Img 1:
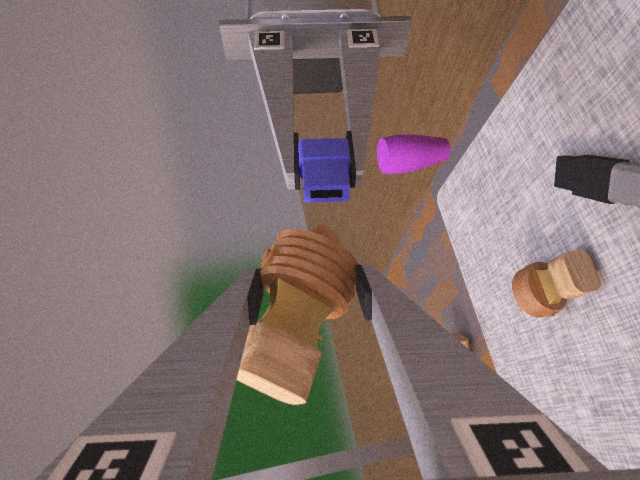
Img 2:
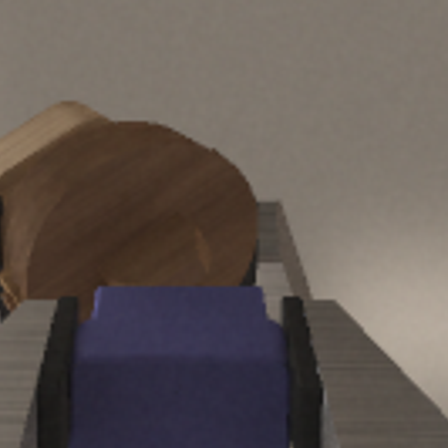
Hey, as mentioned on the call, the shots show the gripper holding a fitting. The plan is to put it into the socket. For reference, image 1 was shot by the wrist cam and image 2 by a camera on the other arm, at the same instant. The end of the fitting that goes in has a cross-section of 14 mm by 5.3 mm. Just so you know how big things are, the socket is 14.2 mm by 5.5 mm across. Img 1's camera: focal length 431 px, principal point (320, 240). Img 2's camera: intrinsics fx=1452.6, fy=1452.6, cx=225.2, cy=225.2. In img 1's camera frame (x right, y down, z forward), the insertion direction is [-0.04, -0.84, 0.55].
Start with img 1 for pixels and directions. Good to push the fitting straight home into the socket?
Not yet. Swing the fitting's back end 21 degrees to the right and 2 degrees away from the viewer, pivoting on its tip. Turn it 29 degrees anticlockwise, as seen from its back end. Then guide it straight in.
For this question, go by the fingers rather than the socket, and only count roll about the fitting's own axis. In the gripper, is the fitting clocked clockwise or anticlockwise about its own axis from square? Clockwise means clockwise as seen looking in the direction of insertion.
clockwise
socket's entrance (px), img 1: (326, 193)
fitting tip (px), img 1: (328, 229)
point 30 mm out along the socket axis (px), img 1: (330, 251)
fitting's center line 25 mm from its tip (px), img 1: (309, 279)
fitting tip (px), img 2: (180, 281)
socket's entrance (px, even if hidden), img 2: (180, 330)
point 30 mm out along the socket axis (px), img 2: (180, 256)
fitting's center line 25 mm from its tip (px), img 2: (120, 233)
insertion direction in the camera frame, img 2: [0.03, 0.28, -0.96]
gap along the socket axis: 19 mm
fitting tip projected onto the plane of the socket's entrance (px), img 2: (180, 330)
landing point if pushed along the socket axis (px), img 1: (326, 193)
